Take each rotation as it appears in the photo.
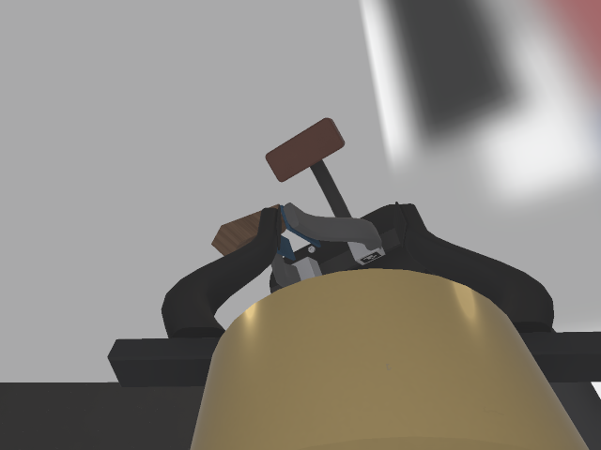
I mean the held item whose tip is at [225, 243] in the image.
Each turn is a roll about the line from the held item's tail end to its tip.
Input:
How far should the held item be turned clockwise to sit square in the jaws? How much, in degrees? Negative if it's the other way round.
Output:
24
